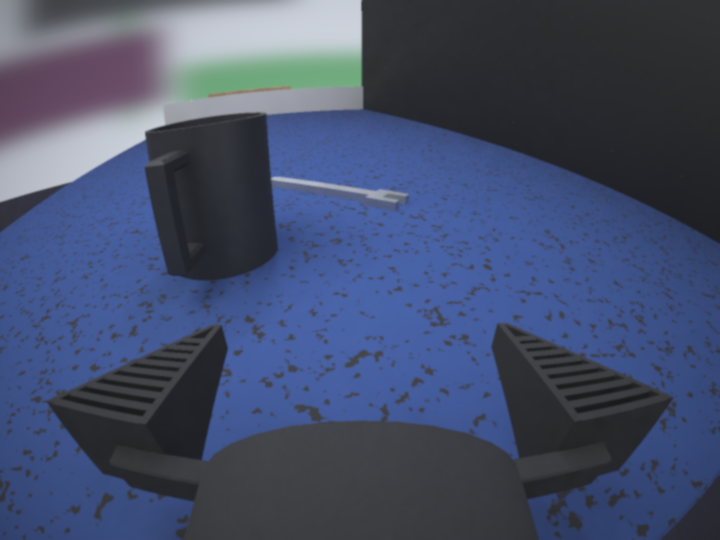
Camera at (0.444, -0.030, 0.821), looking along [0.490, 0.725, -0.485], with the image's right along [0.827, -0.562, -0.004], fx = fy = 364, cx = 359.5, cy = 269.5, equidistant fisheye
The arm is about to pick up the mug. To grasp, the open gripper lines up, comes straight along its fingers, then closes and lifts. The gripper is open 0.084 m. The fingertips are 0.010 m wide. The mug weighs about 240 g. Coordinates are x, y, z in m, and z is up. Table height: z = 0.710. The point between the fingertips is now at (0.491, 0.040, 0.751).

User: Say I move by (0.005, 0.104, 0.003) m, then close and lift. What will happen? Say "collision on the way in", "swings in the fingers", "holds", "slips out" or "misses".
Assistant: collision on the way in

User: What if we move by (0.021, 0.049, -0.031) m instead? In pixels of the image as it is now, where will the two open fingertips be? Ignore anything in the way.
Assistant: (251, 317) and (428, 317)

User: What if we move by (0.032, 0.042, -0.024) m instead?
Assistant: (275, 306) and (456, 305)

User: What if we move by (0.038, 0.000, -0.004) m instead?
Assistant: (329, 310) and (548, 305)

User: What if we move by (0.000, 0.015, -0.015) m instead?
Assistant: (222, 346) and (453, 346)
